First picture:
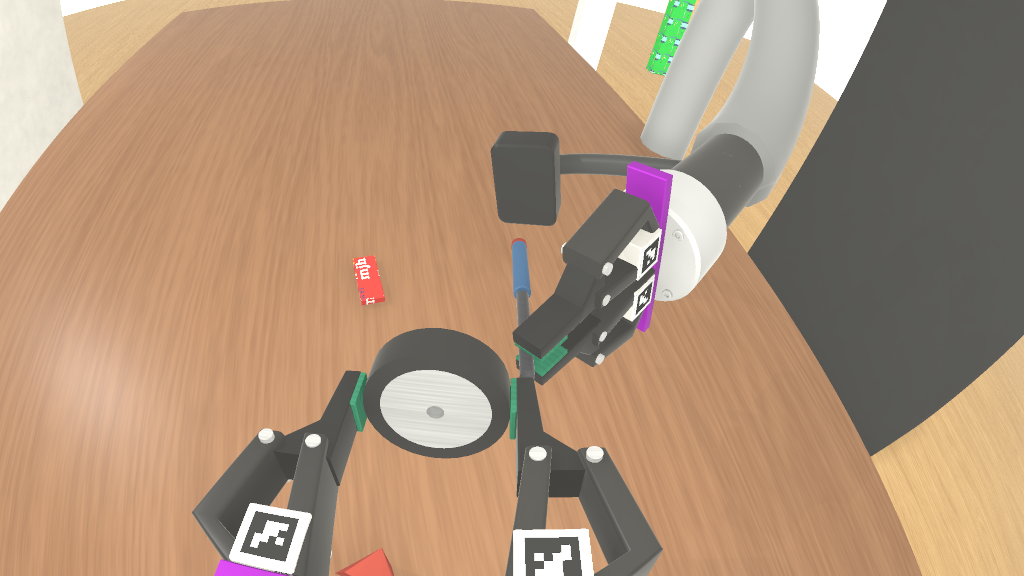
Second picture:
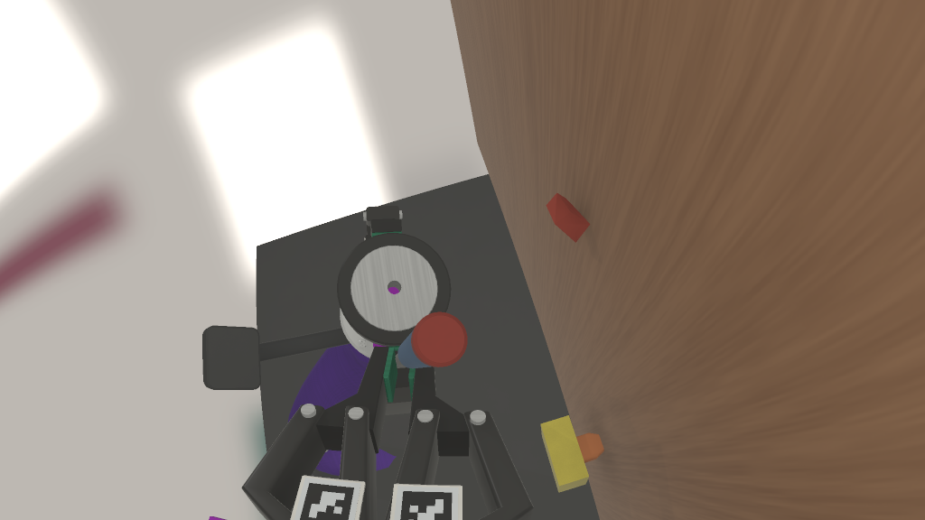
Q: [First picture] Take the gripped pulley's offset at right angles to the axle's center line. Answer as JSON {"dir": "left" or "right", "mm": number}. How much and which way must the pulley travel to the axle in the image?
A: {"dir": "right", "mm": 29}

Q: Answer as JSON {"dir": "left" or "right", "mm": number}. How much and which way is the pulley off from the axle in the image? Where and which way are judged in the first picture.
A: {"dir": "left", "mm": 29}
